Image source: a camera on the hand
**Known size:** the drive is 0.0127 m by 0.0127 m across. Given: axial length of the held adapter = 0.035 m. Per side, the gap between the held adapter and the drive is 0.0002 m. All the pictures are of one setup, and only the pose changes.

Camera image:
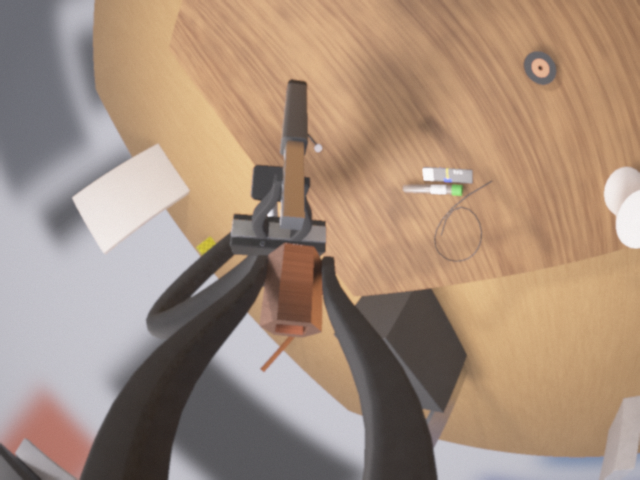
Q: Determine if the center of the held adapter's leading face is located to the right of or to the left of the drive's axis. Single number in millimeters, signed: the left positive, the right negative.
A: -2.4
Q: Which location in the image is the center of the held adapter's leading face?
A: (296, 257)
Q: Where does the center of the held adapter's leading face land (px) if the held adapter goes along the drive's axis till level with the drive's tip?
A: (296, 210)

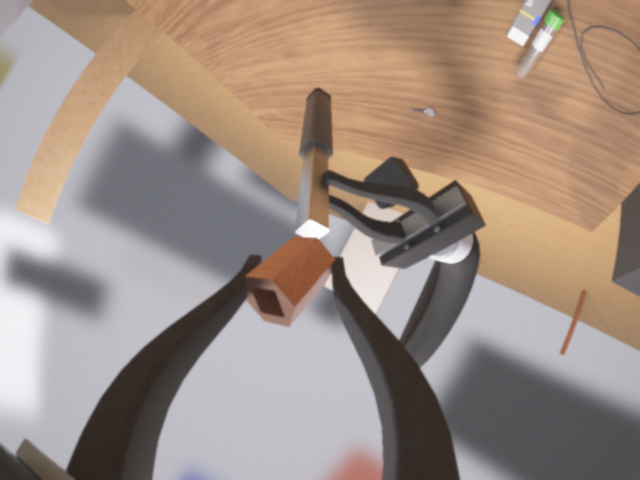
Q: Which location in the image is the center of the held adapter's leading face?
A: (311, 257)
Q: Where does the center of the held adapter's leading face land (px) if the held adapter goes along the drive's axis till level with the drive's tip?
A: (312, 233)

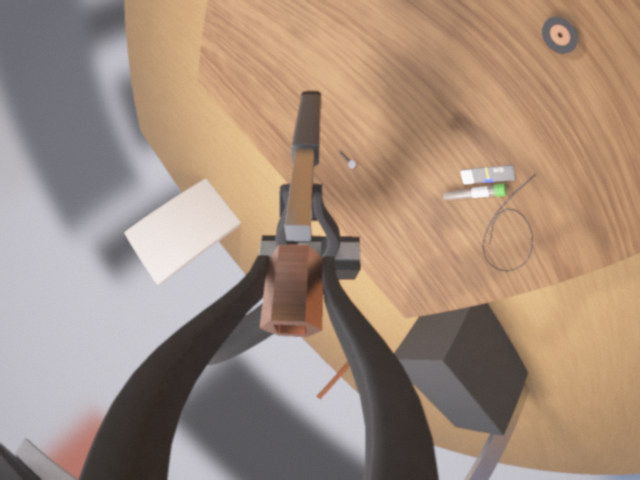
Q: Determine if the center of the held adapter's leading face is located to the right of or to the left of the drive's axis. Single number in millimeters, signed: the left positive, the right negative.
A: 0.0
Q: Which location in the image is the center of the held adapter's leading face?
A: (295, 257)
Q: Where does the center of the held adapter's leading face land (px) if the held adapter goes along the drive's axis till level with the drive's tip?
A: (297, 233)

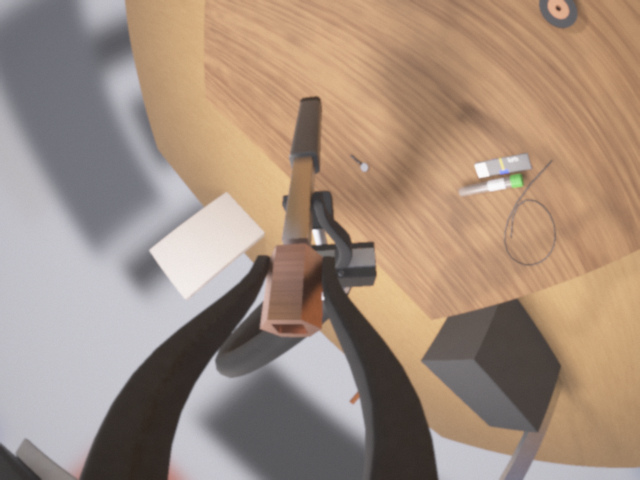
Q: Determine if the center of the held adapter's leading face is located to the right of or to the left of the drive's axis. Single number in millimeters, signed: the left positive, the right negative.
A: 0.0
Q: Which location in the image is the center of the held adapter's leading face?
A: (295, 257)
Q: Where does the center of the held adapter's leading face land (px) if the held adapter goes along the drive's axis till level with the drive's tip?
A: (296, 246)
